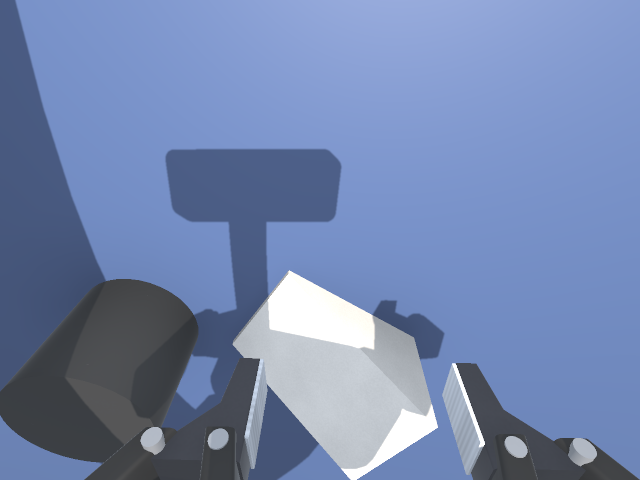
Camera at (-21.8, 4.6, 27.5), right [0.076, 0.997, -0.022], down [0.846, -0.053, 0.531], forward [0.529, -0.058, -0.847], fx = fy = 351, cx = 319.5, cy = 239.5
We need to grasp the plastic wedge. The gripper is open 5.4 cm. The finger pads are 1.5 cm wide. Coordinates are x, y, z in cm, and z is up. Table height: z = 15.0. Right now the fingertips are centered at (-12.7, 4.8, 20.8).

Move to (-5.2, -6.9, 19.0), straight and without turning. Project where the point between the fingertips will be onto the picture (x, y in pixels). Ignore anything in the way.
(107, 454)

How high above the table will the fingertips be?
4.0 cm

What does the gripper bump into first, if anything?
The plastic cylinder
